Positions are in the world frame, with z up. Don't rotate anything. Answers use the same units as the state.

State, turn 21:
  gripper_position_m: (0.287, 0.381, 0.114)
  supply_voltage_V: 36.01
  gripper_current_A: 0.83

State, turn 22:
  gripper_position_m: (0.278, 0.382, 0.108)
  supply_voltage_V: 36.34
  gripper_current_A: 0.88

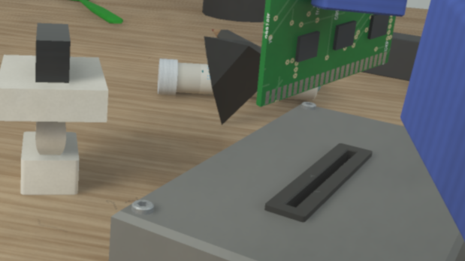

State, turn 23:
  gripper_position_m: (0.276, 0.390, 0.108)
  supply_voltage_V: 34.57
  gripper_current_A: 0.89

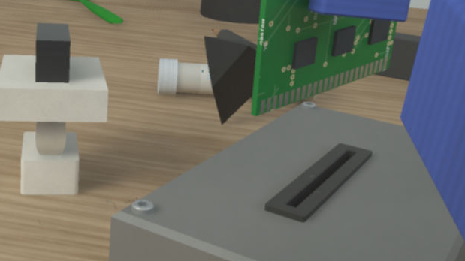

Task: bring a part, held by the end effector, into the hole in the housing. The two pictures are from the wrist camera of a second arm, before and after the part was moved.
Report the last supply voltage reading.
34.57 V
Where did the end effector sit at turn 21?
(0.287, 0.381, 0.114)
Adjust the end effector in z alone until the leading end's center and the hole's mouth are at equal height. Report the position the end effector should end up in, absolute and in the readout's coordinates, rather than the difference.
(0.276, 0.390, 0.080)
